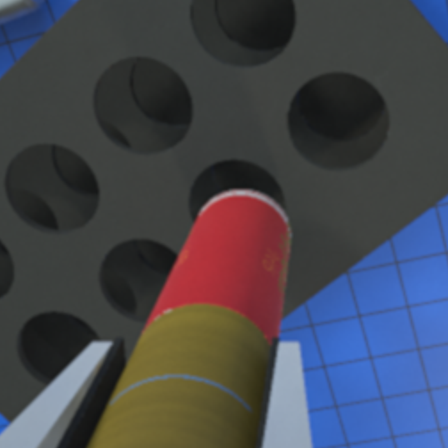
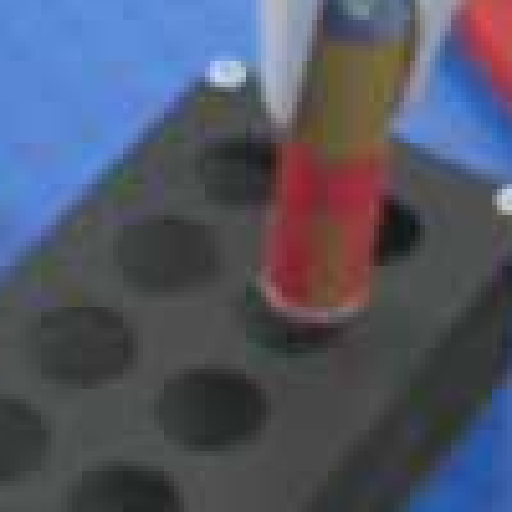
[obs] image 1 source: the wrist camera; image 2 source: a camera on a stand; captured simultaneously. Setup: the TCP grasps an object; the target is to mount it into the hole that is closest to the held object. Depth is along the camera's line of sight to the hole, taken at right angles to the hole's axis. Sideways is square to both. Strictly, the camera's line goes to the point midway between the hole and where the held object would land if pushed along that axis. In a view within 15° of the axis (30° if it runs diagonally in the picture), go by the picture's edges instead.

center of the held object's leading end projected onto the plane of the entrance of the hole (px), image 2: (311, 320)
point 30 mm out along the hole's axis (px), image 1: (198, 282)
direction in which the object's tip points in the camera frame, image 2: [-0.16, 0.83, 0.54]
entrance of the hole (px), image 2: (293, 314)
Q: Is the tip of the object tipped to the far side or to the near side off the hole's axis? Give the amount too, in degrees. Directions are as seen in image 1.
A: far side, 2°
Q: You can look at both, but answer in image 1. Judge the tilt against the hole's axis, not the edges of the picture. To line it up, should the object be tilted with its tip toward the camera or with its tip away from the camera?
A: Tilt it 2° with its tip toward the camera.
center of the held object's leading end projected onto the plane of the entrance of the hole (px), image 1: (250, 216)
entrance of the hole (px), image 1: (236, 205)
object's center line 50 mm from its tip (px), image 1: (186, 428)
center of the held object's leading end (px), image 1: (243, 233)
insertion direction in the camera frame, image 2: [-0.10, 0.82, 0.56]
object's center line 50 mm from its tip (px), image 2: (347, 74)
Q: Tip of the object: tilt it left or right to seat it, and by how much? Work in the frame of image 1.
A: Right by 3°
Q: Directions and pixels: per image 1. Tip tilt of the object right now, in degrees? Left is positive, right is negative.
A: +3°
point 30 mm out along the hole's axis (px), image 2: (302, 192)
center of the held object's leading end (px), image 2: (314, 287)
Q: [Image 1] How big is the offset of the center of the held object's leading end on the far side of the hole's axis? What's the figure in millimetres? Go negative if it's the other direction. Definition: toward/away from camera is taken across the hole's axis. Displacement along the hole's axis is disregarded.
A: 1
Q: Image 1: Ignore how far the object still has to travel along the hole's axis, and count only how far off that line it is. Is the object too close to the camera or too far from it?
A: Too far
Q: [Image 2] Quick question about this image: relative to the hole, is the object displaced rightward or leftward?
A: It's displaced rightward.
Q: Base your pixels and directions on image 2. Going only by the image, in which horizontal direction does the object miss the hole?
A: Rightward
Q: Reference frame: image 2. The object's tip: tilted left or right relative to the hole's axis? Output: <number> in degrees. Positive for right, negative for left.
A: -3
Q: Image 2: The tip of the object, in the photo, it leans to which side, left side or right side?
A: left
